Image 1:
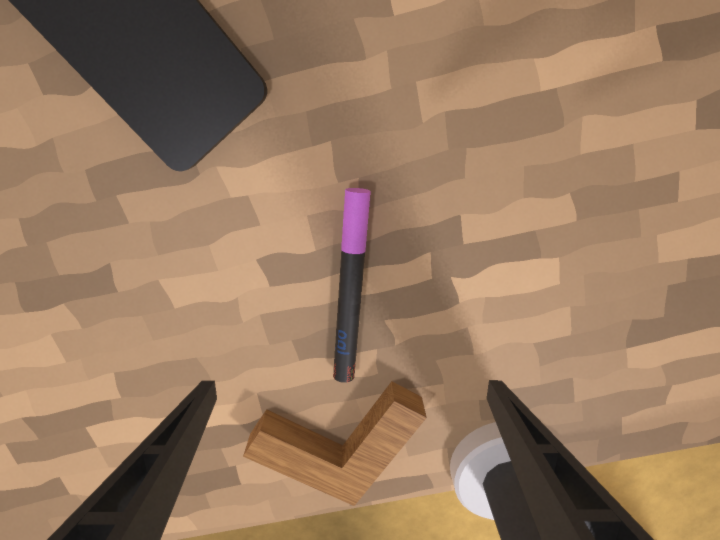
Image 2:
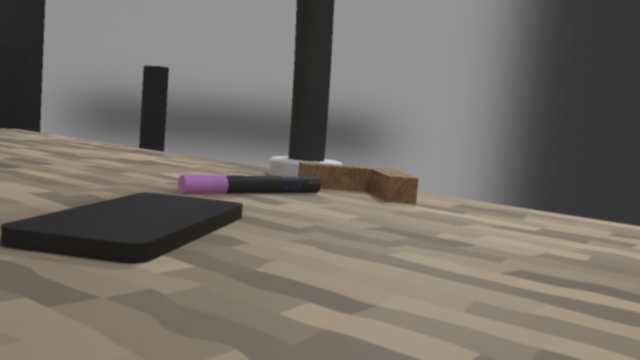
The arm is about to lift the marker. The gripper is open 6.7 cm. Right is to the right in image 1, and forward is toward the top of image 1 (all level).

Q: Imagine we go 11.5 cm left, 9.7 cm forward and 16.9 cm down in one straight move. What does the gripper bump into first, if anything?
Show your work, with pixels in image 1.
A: Path of the gripper's tip: [352, 389] to [134, 41]
Height above the table: 19.5 cm to 2.6 cm
Nothing is in the way.
Answer: Nothing
